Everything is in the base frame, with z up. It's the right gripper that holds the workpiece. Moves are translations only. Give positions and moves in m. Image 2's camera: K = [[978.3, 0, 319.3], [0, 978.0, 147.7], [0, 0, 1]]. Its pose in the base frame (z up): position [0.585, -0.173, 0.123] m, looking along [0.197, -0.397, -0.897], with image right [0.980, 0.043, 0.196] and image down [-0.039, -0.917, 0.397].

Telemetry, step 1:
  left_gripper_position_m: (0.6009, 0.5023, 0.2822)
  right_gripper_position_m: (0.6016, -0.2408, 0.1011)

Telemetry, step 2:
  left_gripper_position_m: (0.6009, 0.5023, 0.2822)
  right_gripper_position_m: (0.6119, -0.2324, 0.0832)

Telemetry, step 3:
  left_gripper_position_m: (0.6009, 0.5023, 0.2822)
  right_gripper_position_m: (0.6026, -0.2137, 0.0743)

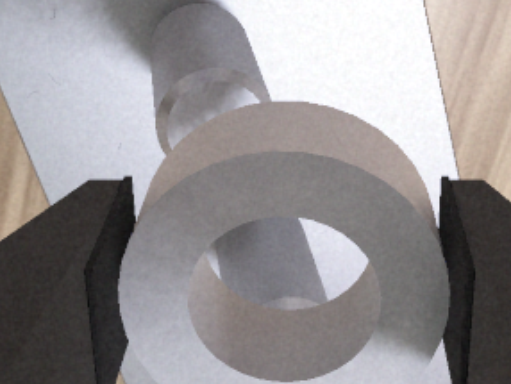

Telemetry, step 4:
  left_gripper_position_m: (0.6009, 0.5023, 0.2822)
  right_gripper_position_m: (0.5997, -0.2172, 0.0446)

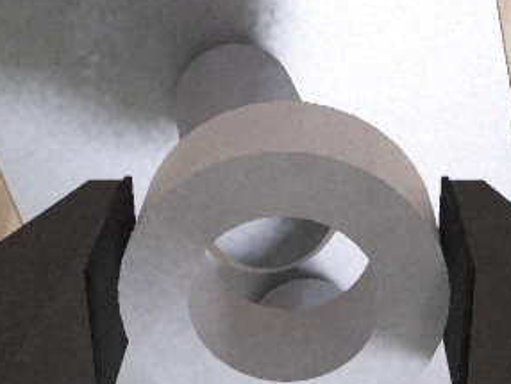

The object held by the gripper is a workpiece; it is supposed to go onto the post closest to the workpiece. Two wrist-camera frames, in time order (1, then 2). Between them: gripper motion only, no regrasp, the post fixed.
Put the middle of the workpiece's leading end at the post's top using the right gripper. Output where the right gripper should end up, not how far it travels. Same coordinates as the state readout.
(0.5988, -0.2168, 0.0402)

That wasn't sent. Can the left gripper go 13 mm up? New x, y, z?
(0.6009, 0.5023, 0.2952)
